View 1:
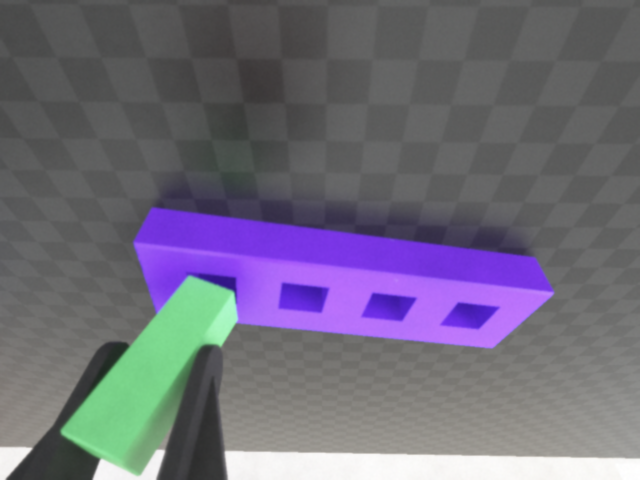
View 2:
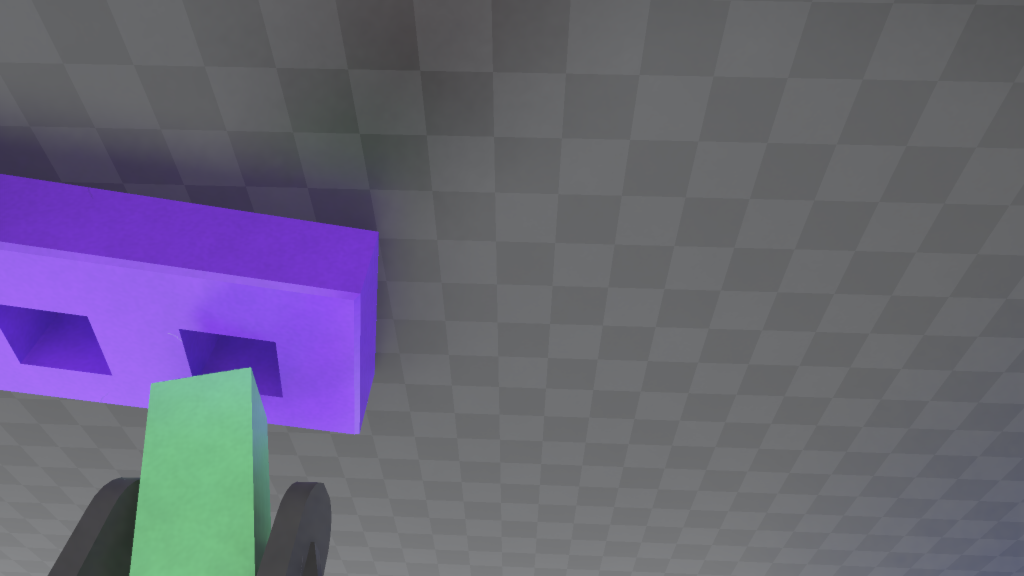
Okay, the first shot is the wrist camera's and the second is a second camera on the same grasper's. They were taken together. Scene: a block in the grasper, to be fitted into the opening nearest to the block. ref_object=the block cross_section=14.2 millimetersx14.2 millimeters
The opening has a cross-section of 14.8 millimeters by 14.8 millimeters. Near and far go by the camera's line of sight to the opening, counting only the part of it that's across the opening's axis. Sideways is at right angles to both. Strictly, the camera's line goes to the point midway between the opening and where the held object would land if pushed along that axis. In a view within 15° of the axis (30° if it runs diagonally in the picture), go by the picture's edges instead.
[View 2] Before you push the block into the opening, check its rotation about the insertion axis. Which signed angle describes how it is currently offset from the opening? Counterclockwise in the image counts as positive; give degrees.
+4.4°
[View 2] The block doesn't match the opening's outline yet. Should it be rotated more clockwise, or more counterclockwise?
It should be rotated more clockwise.
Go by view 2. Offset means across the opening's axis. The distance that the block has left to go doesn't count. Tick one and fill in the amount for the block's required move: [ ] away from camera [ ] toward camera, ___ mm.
Toward camera, 3.6 mm
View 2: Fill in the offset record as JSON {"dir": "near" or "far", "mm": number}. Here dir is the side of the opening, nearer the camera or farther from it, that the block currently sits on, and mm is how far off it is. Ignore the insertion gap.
{"dir": "far", "mm": 3.6}
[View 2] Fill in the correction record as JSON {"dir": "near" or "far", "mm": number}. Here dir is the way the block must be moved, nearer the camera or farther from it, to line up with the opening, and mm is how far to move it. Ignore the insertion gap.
{"dir": "near", "mm": 3.6}
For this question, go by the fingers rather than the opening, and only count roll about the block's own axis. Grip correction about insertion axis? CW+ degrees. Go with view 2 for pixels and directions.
-5.4°
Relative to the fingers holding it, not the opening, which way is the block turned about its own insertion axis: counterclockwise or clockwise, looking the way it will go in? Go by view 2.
Clockwise
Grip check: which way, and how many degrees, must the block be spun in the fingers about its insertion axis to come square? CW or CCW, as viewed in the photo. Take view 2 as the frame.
CCW 5.4°
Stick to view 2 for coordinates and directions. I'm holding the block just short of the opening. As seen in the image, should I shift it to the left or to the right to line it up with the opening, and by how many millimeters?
To the right, 0.7 mm
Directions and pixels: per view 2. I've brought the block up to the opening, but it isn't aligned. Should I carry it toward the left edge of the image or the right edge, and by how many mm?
The right edge, 0.7 mm
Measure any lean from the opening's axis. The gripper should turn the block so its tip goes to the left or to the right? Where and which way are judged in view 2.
So the tip goes to the right.
